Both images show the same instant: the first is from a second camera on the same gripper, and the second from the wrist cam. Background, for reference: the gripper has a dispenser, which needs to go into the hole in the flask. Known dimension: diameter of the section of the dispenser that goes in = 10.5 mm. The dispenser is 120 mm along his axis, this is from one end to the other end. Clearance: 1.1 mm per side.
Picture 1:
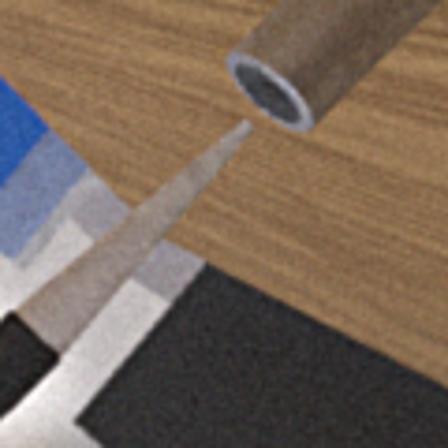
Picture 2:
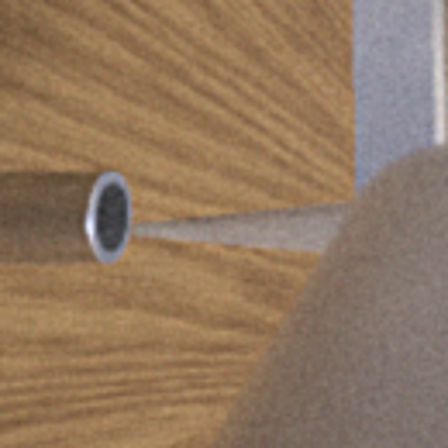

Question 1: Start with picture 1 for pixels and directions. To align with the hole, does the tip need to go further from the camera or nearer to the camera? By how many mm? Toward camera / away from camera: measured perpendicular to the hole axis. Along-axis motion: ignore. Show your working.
Picture 1: tip at x=249, y=124, hole at x=267, y=94
Picture 2: tip at x=134, y=229, hole at x=112, y=216
Let g be the gap along the axis, d the offset away from picture 1's camera, and s the offset downward in picture 1
s ≈ 1.2 mm
In picture 1 it looks 4.4 mm out along the axis: 0.96 g + 0.29 d = 4.4
In picture 2 it looks 2.1 mm across the axis (down is positive): -0.57 d - 0.82 s = 2.1
Solving: g = 6.2 mm, d = -5.4 mm
So: Further, 5.4 mm
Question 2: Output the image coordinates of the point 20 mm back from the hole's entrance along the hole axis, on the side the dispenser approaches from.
x=168, y=192
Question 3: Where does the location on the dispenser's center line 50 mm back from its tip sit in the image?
x=5, y=365
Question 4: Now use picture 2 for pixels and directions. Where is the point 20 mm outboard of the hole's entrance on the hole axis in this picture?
x=224, y=216
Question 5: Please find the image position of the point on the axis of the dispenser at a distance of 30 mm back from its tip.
x=308, y=228
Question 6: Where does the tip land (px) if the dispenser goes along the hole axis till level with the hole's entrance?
x=98, y=229
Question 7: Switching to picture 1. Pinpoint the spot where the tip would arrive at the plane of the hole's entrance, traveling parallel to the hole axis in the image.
x=282, y=91
